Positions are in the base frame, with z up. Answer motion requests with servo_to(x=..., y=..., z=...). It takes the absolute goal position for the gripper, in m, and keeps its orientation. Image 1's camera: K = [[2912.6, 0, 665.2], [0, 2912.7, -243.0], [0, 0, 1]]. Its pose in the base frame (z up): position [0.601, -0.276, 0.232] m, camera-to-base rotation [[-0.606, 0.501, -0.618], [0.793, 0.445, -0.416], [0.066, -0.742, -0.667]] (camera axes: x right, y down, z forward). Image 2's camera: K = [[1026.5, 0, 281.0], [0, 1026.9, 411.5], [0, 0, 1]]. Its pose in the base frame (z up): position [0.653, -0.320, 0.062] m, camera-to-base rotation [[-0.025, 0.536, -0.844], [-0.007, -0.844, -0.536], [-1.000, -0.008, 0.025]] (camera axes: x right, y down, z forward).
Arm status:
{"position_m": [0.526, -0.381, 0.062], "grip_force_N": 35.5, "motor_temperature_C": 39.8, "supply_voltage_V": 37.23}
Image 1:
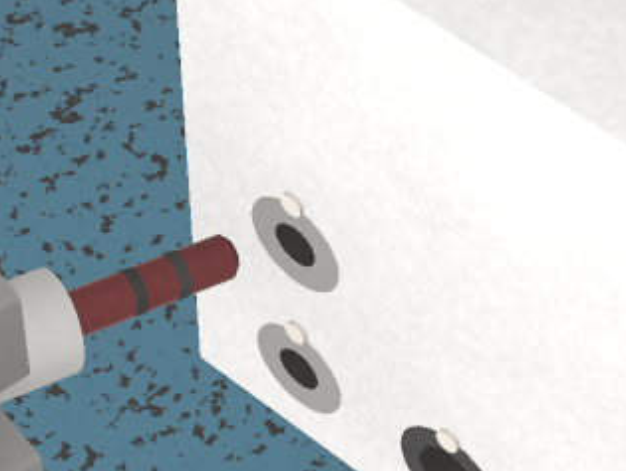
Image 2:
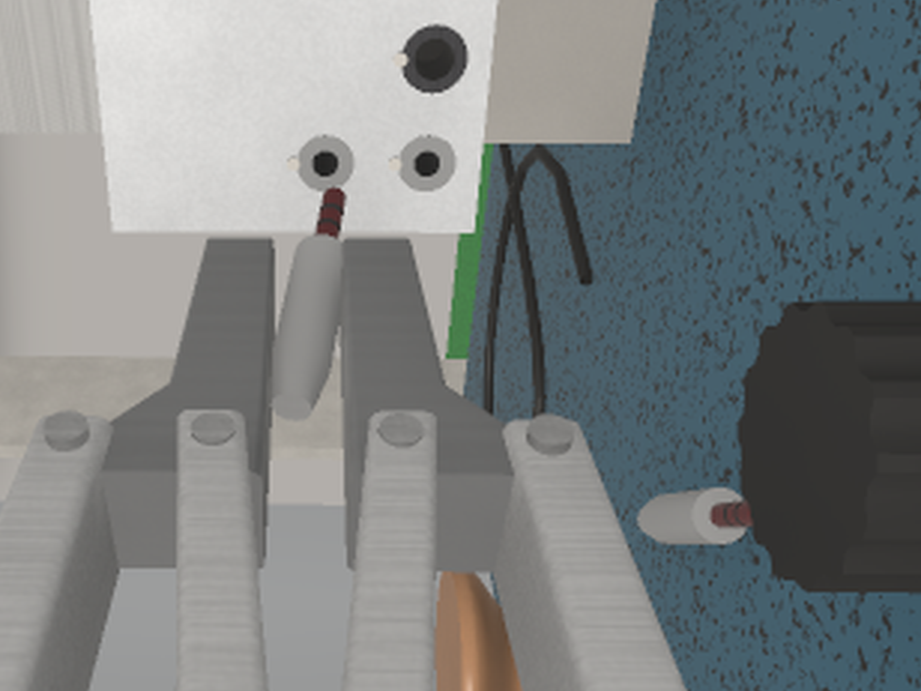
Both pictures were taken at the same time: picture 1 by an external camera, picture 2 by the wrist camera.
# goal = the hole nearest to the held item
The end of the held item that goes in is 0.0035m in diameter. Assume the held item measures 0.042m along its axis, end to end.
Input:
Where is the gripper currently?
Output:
[0.526, -0.381, 0.062]
